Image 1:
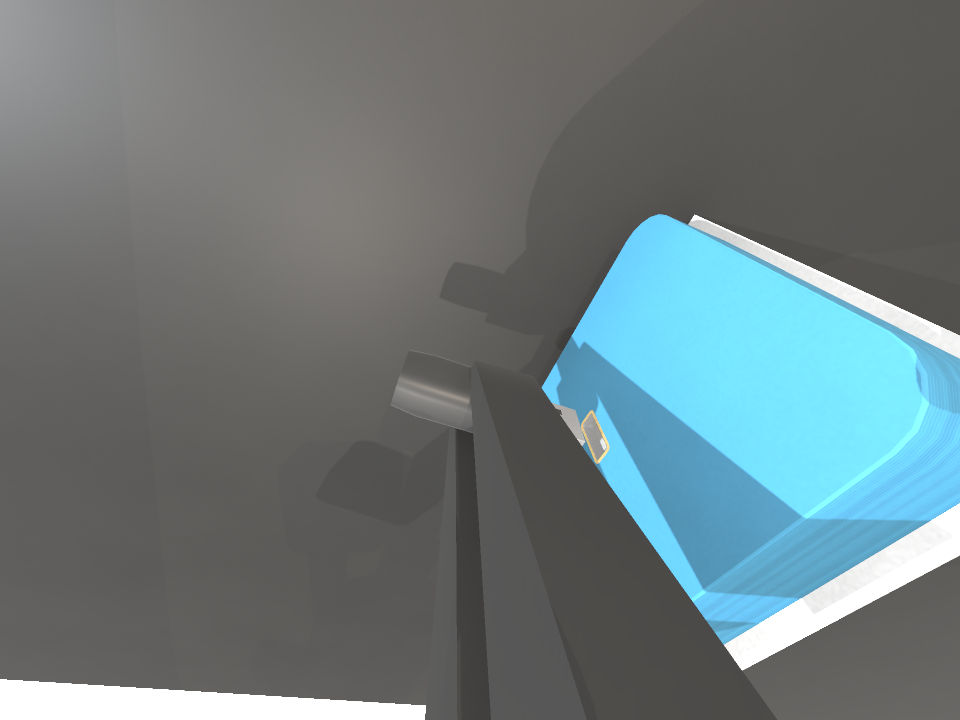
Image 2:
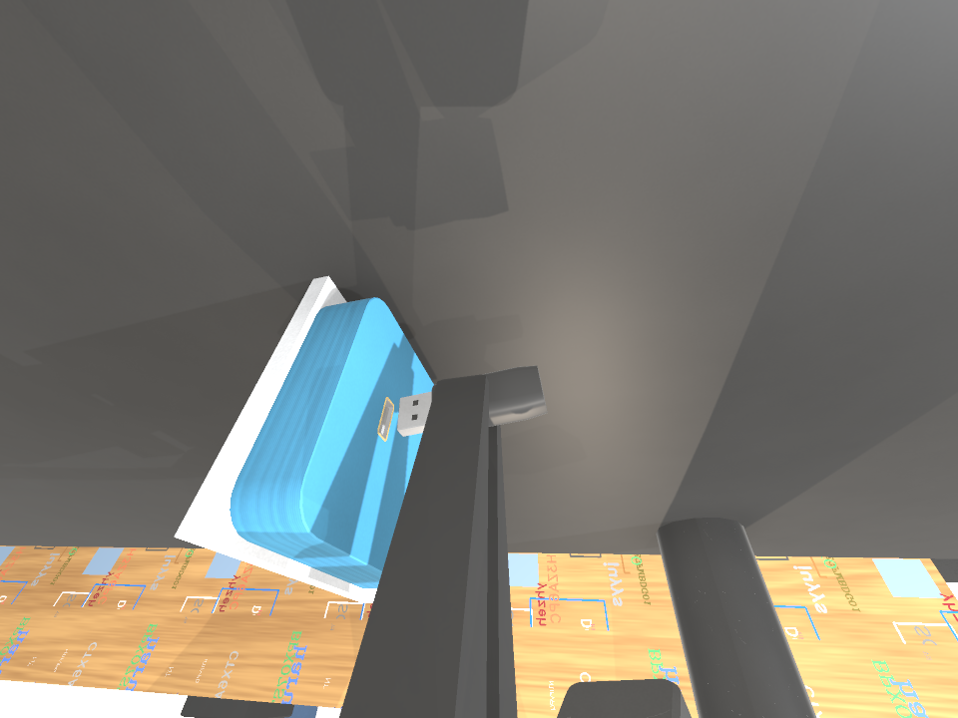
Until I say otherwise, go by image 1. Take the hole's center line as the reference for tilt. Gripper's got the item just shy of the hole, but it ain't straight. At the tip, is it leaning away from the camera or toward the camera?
Toward
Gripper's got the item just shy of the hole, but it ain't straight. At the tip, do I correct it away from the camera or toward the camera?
Away
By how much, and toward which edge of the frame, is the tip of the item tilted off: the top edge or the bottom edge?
4° toward the bottom edge
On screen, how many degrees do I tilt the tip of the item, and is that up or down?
4°, up
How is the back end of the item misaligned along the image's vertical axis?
Tilted up
